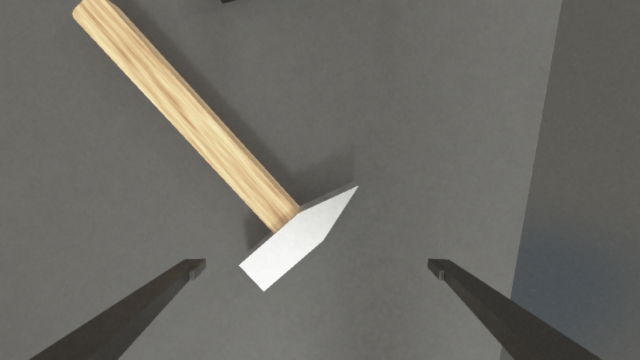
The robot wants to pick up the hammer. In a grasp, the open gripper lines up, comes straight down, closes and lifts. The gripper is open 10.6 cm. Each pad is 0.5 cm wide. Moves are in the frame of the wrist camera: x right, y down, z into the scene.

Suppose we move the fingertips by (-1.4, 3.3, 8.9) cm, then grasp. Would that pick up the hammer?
No

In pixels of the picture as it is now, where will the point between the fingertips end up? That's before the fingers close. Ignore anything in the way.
(300, 271)

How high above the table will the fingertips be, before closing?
0.9 cm

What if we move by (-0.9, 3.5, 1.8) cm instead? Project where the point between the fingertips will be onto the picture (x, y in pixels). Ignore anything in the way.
(301, 318)

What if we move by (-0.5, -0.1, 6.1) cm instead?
(311, 236)

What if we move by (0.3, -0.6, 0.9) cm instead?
(322, 245)

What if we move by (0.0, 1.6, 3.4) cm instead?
(317, 272)
